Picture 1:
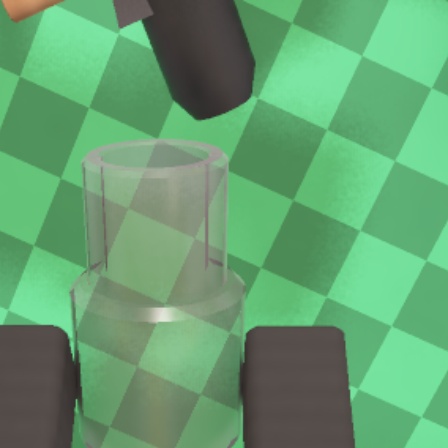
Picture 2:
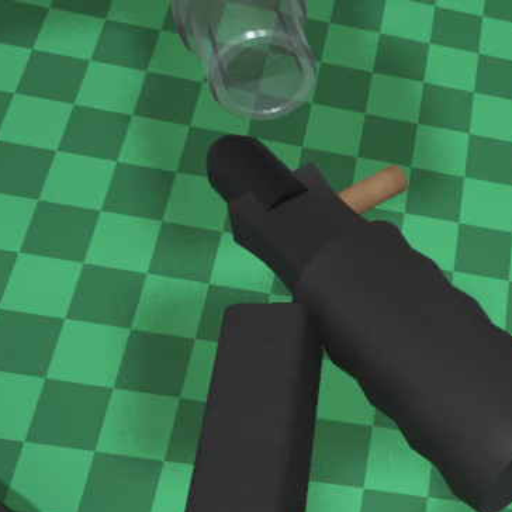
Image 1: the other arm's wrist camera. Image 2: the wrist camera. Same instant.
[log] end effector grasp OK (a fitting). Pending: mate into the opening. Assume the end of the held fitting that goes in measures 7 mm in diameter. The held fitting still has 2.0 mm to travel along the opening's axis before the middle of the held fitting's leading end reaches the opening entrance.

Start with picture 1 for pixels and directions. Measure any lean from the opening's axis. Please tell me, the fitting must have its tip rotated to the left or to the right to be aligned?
To the left.

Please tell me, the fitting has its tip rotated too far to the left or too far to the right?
Too far to the right.

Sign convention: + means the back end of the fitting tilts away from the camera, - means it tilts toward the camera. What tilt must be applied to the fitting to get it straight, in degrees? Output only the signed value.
+2

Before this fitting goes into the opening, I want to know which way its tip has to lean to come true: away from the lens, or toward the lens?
Toward the lens

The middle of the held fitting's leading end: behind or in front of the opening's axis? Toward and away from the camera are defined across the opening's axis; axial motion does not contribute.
behind

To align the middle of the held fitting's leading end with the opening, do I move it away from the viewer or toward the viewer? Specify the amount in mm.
7 mm toward
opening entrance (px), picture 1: (154, 153)
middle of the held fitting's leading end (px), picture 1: (222, 106)
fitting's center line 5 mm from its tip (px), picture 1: (200, 45)
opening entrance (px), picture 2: (264, 80)
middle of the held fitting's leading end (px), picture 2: (226, 154)
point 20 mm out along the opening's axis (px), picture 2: (314, 222)
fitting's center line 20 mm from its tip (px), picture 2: (340, 268)
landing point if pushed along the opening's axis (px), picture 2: (222, 141)
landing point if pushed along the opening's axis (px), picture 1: (222, 132)
